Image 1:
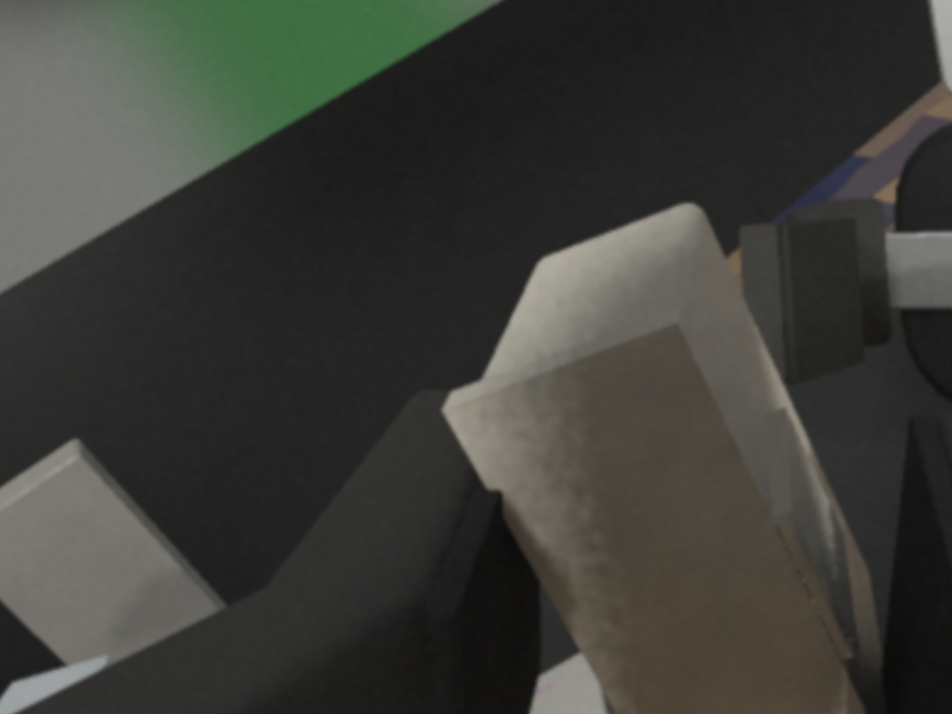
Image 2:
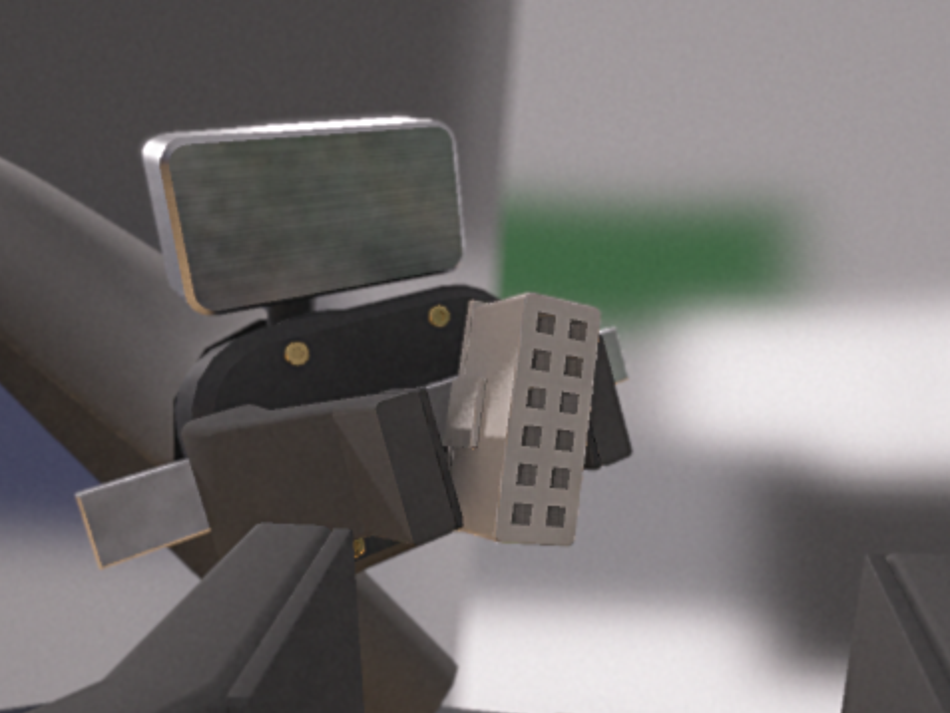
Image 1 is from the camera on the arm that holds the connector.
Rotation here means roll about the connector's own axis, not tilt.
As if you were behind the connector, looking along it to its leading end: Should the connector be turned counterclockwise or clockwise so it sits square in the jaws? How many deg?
clockwise, 25 degrees
